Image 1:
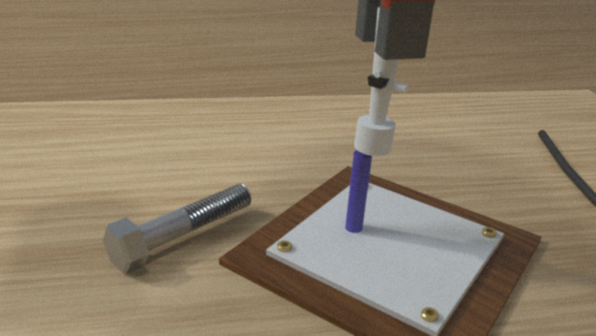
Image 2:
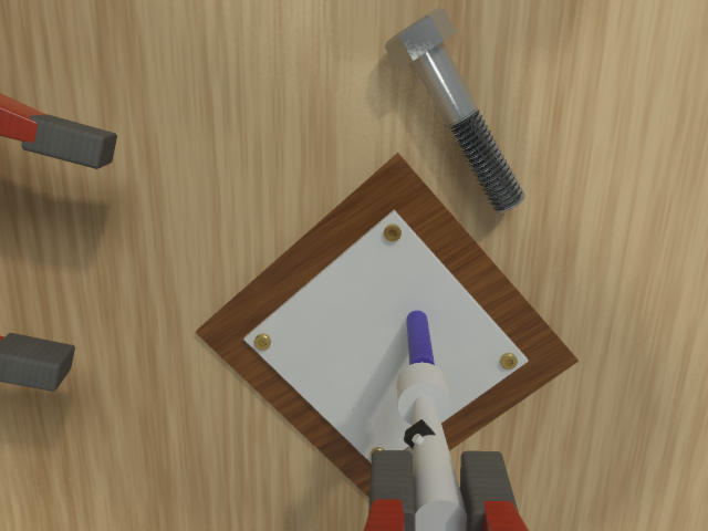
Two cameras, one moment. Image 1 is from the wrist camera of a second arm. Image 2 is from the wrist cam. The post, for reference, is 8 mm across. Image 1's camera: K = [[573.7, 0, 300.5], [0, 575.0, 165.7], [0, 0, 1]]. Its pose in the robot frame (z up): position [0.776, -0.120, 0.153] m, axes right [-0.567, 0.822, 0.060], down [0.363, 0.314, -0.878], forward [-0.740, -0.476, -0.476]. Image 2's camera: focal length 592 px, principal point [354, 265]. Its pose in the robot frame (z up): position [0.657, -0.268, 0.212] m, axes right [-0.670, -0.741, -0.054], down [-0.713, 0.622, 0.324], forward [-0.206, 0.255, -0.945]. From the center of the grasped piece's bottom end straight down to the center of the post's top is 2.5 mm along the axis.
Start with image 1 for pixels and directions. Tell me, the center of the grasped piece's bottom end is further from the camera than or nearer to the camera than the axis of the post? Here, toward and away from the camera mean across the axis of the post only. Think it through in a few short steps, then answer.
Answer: Image 1: leading end at [372, 148], post at [363, 153]
Image 2: leading end at [421, 383], post at [422, 369]
Let g be the gap along the axis, d the offset away from image 1's camera, and s the offset to the right in image 1
s ≈ 3.7 mm
In image 1 it looks 2.7 mm out along the axis: 0.89 g + 0.45 d = 2.7
In image 2 it looks -0.9 mm across the axis (right is positive): 0.86 d - 0.5 s = -0.9
Solving: g = 2.5 mm, d = 1.1 mm
=> Further
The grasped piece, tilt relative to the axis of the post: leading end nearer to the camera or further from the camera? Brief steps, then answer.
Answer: Leading end at [372, 148]
30 mm back along its center line: [383, 79]
If it were straight, that would be at [381, 80]
The difference has a component of 0.9 px further from the camera
At about 0.84 px/mm, that's 0.9 / 0.84 = 1.1 mm
Its tail end leans asin(1.1 / 30) = 2° that way, so its leading end points nearer to the camera
=> Nearer
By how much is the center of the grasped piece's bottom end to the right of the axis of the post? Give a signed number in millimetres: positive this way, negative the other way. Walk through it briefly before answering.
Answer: Leading end at [372, 148], post at [363, 153]
Gap along the axis ≈ 2.5 mm
Pushed straight on, it lands at [371, 153]
Its miss has a component of 8.8 px to the right
Scale that way ≈ 2.39 px/mm
Offset = 8.8 / 2.39 = 3.7 mm
=> 3.7
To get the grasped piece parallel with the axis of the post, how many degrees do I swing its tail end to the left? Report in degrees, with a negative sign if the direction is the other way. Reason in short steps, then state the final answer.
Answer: Leading end at [372, 148]
30 mm back along its center line: [383, 79]
If it were straight, that would be at [381, 80]
The difference has a component of 1.5 px to the right
At about 2.54 px/mm, that's 1.5 / 2.54 = 0.6 mm
Its tail end leans asin(0.6 / 30) = 1° that way, so its leading end points to the left
=> 1
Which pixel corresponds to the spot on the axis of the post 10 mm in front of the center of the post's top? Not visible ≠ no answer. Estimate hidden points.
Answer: [365, 131]
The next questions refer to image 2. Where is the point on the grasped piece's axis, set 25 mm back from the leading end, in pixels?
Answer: [428, 432]
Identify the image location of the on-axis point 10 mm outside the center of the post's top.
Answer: [424, 385]
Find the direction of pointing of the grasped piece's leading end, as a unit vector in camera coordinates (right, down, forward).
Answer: [0.03, -0.35, 0.93]
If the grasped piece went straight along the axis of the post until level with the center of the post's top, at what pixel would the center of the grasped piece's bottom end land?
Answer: [420, 379]
